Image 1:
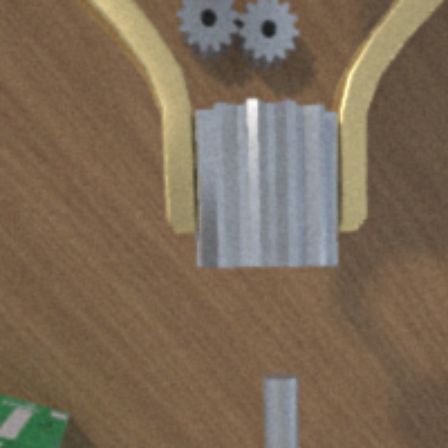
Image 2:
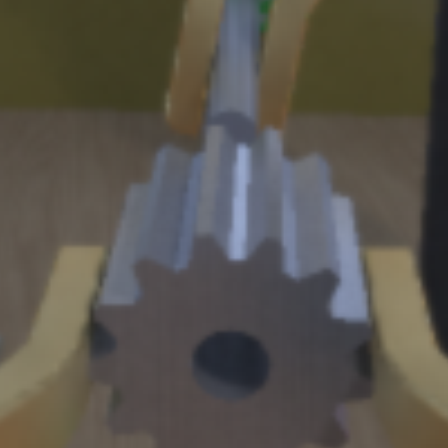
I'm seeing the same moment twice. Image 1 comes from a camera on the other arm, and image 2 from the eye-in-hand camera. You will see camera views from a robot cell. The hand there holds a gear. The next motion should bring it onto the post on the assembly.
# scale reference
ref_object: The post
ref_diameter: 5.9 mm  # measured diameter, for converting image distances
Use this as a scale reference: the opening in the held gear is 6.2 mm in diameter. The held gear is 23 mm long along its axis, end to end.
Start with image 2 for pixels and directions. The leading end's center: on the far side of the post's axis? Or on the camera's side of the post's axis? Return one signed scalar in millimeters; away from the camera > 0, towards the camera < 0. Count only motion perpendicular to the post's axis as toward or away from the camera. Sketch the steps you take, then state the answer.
Image 2: leading end at [237, 234], post at [230, 135]
Image 1: leading end at [268, 265], post at [280, 376]
Let g be the gap along the axis, d the offset away from image 2's camera, and s the offset to the right in image 2
s ≈ 1.3 mm
In image 2 it looks 9.4 mm out along the axis: 0.37 g + 0.93 d - 0.01 s = 9.4
In image 1 it looks 18.0 mm out along the axis: 0.98 g + 0.19 d - 0.02 s = 18.0
Solving: g = 17.8 mm, d = 3.0 mm
Answer: +3.0
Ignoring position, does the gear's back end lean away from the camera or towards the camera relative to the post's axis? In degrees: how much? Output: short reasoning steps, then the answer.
If it were straight, the gear would be seen about 26° from end-on
It's seen about 26° from end-on
Its back end leans 26 - 26 = 0°
Answer: 0 deg
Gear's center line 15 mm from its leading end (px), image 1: [266, 170]
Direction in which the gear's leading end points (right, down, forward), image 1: [0.01, 0.99, 0.16]
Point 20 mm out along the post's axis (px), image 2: [225, 214]
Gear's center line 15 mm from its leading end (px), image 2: [233, 314]
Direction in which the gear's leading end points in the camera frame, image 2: [0.04, -0.26, 0.96]
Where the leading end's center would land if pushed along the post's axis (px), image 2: [241, 162]
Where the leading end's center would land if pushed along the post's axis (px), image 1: [270, 373]
